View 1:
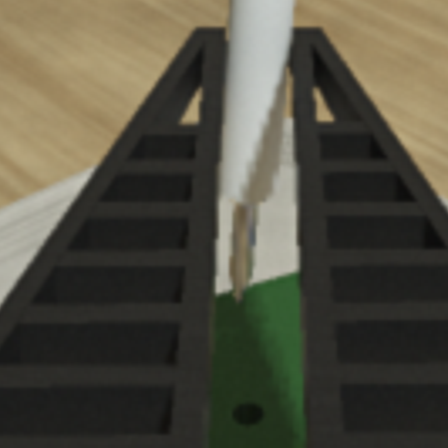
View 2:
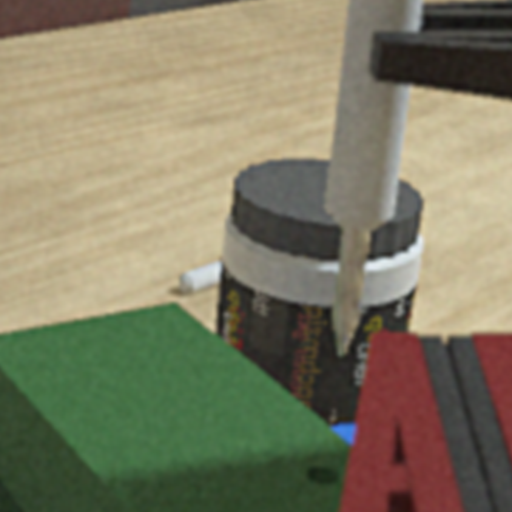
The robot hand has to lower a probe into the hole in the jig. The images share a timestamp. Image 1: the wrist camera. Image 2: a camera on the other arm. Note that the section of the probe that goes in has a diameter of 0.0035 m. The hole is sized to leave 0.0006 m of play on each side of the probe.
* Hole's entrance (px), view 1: (248, 414)
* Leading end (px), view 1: (238, 303)
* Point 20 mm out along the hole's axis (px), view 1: (248, 302)
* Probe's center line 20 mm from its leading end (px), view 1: (247, 185)
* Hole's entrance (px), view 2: (322, 475)
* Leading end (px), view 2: (341, 354)
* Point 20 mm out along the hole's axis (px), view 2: (339, 347)
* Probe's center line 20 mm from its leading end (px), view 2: (359, 210)
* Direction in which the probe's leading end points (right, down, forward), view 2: [-0.09, 0.93, 0.35]
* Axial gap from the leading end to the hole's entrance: 19.8 mm
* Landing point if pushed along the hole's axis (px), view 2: (324, 480)
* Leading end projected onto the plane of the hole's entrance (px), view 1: (238, 413)
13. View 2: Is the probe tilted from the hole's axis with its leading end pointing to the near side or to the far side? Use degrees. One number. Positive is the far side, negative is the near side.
-4
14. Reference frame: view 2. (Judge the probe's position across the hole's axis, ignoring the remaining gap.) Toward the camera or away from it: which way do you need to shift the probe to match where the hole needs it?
Away
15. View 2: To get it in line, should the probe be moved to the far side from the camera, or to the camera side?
To the far side from the camera, 1.4 mm.
